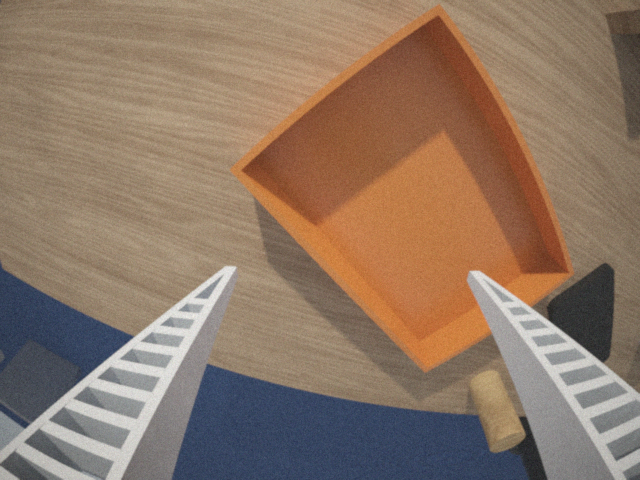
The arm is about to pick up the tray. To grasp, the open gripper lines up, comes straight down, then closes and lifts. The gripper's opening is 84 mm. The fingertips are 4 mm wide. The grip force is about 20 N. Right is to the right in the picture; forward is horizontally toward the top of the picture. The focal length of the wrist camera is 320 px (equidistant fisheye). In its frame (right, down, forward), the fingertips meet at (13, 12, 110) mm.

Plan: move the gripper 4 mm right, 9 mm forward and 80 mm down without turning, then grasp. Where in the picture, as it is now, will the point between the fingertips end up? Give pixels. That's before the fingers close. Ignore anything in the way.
(354, 185)

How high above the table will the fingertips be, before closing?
-1 mm

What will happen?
A finger hits the tray on the way in.

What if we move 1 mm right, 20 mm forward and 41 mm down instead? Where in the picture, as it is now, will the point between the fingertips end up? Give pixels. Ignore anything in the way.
(353, 186)

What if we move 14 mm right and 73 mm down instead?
(372, 204)

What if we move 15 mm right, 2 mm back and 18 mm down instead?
(391, 255)

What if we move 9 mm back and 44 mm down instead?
(349, 242)

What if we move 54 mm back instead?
(348, 376)

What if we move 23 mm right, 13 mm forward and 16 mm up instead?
(439, 267)

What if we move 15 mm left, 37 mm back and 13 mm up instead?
(313, 373)
